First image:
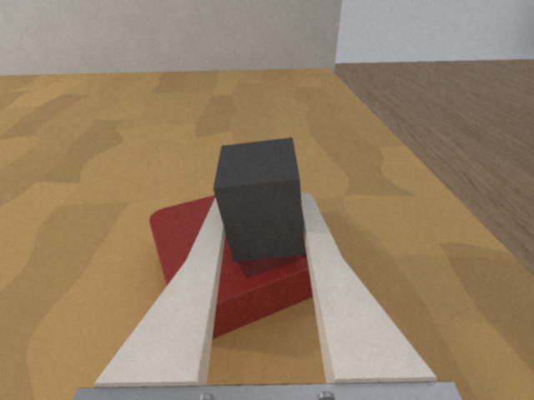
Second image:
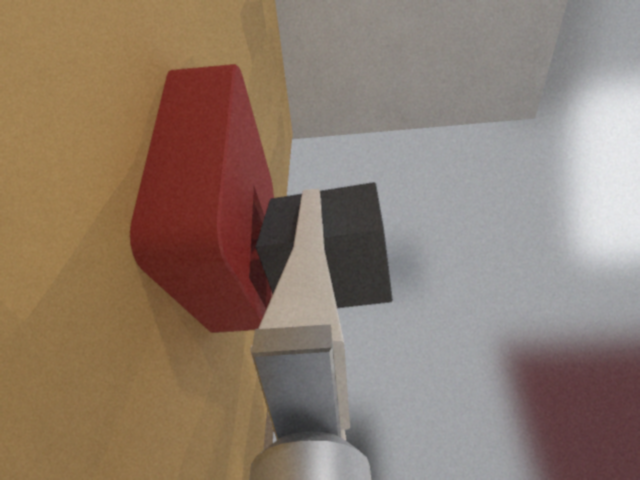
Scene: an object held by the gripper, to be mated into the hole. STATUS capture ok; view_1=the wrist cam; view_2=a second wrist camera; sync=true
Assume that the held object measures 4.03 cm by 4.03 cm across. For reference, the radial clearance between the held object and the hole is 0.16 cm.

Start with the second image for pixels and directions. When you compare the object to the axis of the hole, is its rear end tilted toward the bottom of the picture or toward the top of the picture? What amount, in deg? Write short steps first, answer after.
Leading end at [274, 255]
50 mm back along its center line: [378, 241]
If it were straight, that would be at [378, 247]
The difference has a component of 6.2 px toward the top of the picture
At about 2.12 px/mm, that's 6.2 / 2.12 = 2.9 mm
Its rear end leans asin(2.9 / 50) = 3° that way, so its leading end points toward the bottom of the picture
Answer: up, 3°

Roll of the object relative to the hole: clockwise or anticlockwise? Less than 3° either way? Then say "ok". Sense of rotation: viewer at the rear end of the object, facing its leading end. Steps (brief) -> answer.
Across its leading end, its midline runs from [262, 221] to [284, 284]
Matched to the hole, that would run from [261, 235] to [285, 271]
So it's rolled about 25° clockwise
Answer: clockwise

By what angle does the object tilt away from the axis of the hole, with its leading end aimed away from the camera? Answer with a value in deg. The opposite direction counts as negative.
6

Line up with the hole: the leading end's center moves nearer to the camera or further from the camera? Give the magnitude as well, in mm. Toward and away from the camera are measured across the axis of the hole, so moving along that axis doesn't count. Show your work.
The second image: leading end at [274, 255], hole at [262, 253]
The first image: leading end at [268, 233], hole at [267, 239]
Let g be the gap along the axis, d the offset away from the second image's camera, and s the offset downward in the second image
s ≈ 1.1 mm
In the second image it looks 5.6 mm out along the axis: 0.98 g + 0.19 d = 5.6
In the first image it looks 0.6 mm across the axis (right is positive): 0.59 d + 0.81 s = 0.6
Solving: g = 5.8 mm, d = -0.5 mm
Answer: further, 0.5 mm

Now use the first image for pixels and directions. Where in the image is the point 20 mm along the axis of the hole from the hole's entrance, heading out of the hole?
[267, 214]

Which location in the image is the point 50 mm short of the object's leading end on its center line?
[257, 164]

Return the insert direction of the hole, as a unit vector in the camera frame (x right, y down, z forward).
[0.01, 0.82, 0.58]

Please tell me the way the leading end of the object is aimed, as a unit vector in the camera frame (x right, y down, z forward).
[0.12, 0.78, 0.62]

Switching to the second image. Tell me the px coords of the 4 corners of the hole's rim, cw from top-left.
[254, 190], [271, 237], [269, 311], [250, 275]

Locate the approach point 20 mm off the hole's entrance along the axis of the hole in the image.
[303, 250]

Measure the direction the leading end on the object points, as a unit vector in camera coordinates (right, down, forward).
[-0.98, 0.14, 0.15]

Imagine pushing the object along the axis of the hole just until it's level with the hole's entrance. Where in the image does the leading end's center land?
[262, 256]

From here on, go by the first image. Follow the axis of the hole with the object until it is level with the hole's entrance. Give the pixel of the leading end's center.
[268, 240]
